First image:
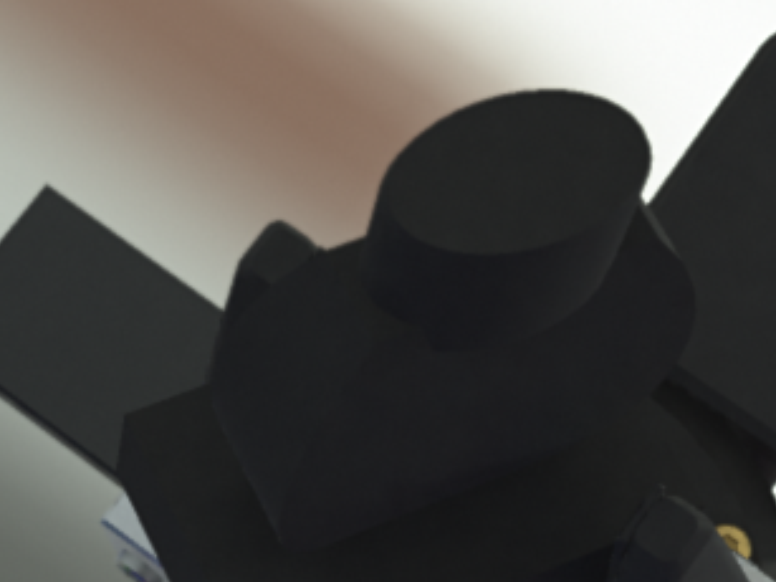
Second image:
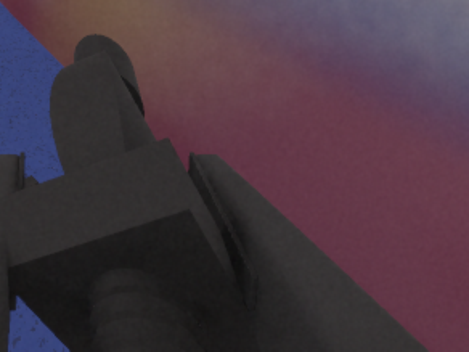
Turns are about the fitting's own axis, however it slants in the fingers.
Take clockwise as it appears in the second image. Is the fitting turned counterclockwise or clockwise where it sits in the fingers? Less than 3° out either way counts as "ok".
Counterclockwise

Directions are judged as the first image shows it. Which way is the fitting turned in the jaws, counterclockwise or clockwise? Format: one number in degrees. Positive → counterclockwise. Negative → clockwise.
-27

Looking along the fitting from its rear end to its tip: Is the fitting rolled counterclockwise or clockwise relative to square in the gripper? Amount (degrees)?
27° counterclockwise
